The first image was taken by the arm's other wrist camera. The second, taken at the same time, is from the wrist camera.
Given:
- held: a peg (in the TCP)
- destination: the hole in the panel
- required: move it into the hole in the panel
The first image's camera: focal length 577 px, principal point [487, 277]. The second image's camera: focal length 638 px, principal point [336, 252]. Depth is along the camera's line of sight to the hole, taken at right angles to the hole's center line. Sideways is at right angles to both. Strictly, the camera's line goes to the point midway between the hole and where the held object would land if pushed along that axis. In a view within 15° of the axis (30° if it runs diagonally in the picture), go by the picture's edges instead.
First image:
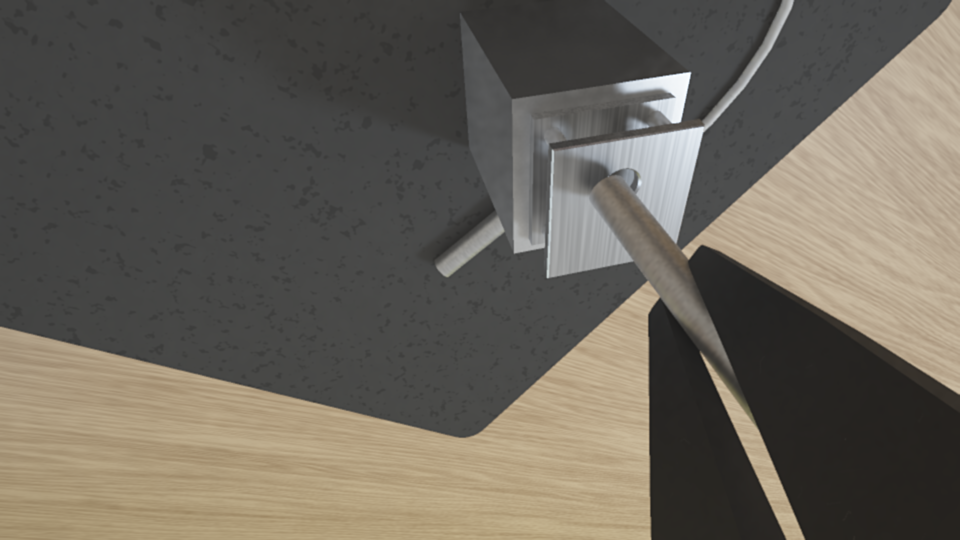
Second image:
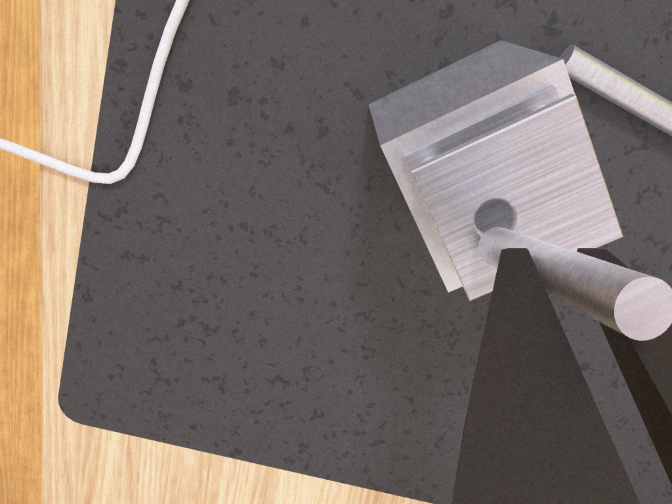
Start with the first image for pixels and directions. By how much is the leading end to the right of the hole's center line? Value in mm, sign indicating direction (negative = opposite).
-3.5
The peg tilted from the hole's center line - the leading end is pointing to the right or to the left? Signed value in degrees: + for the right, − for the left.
-2
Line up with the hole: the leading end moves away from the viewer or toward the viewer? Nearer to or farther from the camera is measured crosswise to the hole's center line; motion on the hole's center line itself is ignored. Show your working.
The first image: leading end at [606, 190], hole at [620, 187]
The second image: leading end at [497, 246], hole at [495, 219]
Let g be the gap along the axis, d the offset away from the first image's camera, and s the offset to the right in the first image
s ≈ -3.5 mm
In the first image it looks -1.4 mm out along the axis: 0.68 g + 0.74 d + 0.01 s = -1.4
In the second image it looks -3.5 mm across the axis (right is positive): 0.92 d - 0.38 s = -3.5
Solving: g = 3.7 mm, d = -5.2 mm
=> Away
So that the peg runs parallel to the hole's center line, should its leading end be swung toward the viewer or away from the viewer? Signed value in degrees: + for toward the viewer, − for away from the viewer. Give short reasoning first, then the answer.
If it were straight, the peg would be seen about 42° from end-on
It's seen about 56° from end-on
Its back end leans 56 - 42 = 14° away from the viewer, so its leading end points toward the viewer
=> -14
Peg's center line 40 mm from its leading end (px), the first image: [698, 309]
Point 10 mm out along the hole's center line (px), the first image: [636, 208]
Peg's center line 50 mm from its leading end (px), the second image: [590, 285]
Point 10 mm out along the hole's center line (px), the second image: [504, 232]
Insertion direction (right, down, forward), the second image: [0.00, -0.38, 0.92]
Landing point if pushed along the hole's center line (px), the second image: [494, 241]
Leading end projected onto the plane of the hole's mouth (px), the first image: [601, 183]
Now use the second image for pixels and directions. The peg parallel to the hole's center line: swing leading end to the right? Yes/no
Yes
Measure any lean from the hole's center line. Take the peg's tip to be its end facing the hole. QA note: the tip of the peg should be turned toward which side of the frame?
Right
